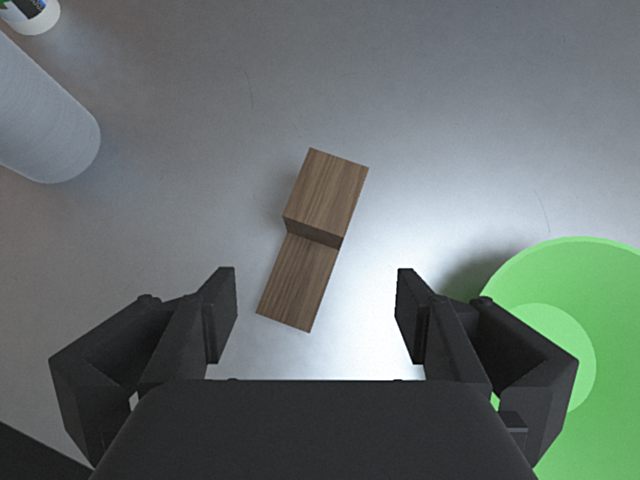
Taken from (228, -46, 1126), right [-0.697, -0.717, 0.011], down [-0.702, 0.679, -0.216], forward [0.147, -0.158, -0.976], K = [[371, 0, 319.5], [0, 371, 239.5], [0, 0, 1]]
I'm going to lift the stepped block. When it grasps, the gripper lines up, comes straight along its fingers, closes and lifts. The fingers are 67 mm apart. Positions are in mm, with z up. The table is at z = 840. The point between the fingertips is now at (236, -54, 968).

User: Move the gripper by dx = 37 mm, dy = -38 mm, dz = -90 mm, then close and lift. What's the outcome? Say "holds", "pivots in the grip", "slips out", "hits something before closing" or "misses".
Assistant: holds

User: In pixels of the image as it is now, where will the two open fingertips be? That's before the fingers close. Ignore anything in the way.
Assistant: (269, 224) and (366, 224)

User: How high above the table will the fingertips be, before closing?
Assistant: 38 mm
